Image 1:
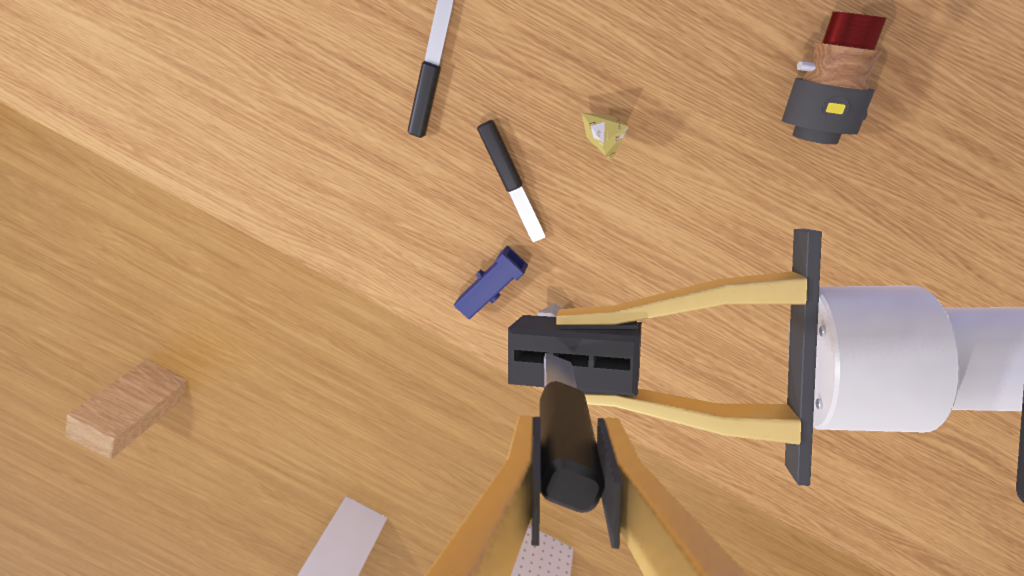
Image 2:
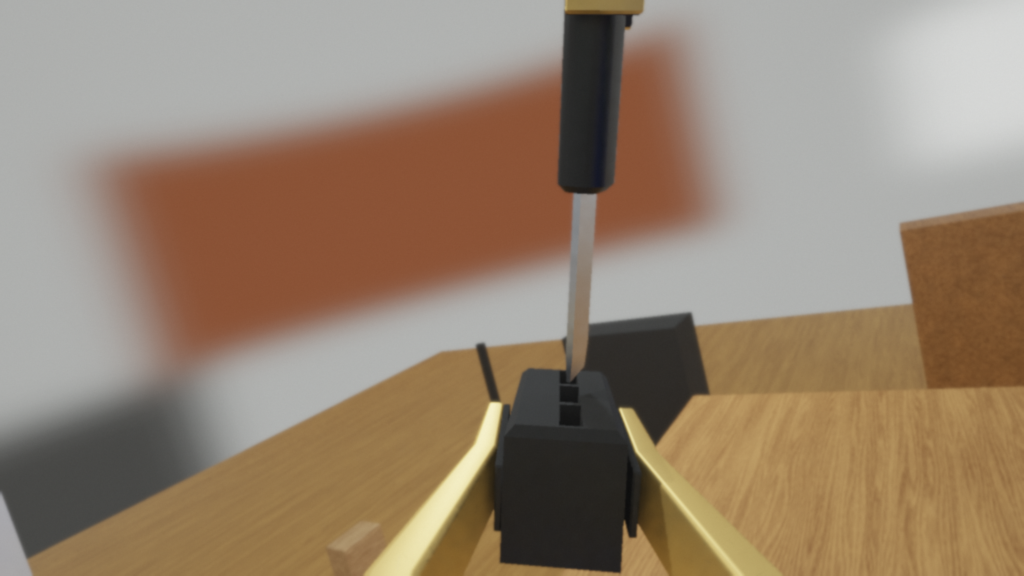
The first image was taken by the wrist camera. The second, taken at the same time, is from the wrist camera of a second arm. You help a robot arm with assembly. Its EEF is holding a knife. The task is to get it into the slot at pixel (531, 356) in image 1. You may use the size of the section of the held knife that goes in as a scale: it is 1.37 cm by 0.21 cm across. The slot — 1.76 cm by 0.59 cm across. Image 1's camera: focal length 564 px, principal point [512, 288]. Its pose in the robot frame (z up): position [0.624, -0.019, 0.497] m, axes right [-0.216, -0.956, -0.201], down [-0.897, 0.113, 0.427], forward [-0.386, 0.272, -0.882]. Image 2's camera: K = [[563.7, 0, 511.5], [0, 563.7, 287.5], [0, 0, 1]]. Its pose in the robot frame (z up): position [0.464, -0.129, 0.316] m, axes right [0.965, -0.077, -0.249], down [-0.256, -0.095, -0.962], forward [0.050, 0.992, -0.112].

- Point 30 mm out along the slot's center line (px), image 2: [572, 286]
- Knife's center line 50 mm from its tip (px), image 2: [584, 210]
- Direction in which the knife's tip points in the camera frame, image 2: [-0.02, 0.95, 0.30]

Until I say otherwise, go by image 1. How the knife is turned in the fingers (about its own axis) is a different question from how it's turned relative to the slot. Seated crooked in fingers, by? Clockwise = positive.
+21°

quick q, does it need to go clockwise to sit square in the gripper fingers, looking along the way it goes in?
no

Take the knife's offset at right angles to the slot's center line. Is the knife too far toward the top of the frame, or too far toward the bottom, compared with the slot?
Too far toward the top
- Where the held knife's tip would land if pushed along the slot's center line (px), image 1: [559, 355]
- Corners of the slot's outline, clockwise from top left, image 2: [559, 370], [576, 371], [578, 384], [559, 383]
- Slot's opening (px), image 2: [568, 377]
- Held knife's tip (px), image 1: [557, 358]

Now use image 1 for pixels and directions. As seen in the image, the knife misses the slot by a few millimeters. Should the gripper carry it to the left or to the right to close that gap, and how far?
To the left, 14.3 mm
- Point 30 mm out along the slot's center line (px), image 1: [516, 375]

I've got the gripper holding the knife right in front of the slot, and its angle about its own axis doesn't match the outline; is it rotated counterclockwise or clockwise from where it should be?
It's rotated 21° clockwise from where it should be.

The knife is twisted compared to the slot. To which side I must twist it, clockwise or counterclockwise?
Counterclockwise

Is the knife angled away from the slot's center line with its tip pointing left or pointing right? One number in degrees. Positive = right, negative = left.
-12
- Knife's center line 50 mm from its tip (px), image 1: [561, 394]
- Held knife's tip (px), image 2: [575, 373]
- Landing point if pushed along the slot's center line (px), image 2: [574, 389]
